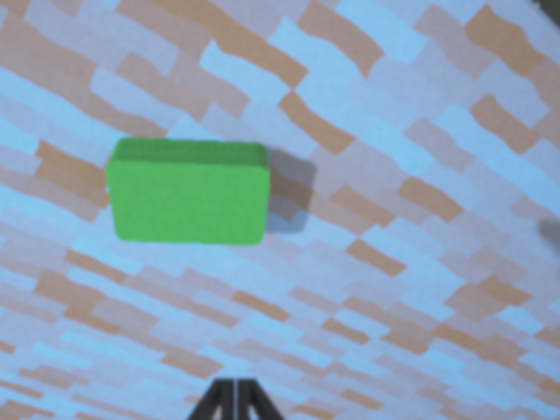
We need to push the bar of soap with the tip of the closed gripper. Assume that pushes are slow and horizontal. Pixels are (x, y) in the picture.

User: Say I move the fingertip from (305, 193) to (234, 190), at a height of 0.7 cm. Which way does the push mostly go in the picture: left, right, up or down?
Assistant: left

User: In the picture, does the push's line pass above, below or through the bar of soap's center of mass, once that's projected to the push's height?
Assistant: Through it

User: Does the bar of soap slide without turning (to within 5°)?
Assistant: Yes
